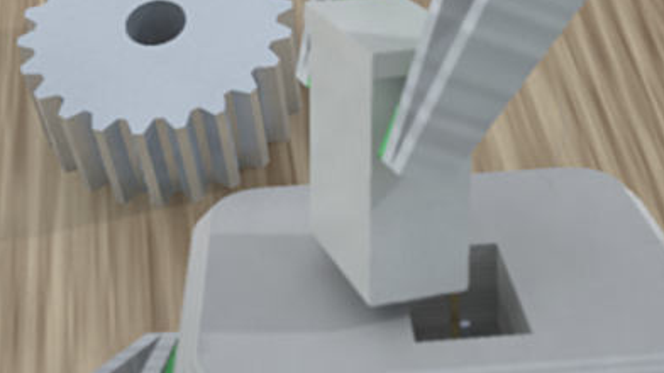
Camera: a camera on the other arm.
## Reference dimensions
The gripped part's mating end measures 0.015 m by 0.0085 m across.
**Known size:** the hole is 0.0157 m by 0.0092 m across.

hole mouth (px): (458, 289)
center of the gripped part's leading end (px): (384, 261)
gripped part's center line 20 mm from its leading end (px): (387, 33)
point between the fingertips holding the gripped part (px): (362, 126)
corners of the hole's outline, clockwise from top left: (394, 250), (496, 243), (532, 333), (414, 342)
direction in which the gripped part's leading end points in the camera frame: [-0.01, 0.98, 0.20]
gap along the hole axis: 0.2 cm
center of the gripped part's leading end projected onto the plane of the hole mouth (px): (385, 280)

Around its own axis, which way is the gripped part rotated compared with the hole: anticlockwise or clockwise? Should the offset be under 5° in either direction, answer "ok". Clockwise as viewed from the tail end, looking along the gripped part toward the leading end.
anticlockwise

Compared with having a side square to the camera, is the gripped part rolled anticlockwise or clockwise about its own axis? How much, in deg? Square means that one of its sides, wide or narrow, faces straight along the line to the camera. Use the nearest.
anticlockwise, 22°

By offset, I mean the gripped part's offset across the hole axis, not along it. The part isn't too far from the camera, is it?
Yes, it is.

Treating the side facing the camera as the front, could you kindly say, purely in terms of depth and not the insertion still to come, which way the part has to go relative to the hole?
Toward the front

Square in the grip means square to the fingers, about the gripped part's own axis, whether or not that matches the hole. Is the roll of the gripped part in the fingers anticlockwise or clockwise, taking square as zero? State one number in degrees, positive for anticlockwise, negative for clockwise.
0
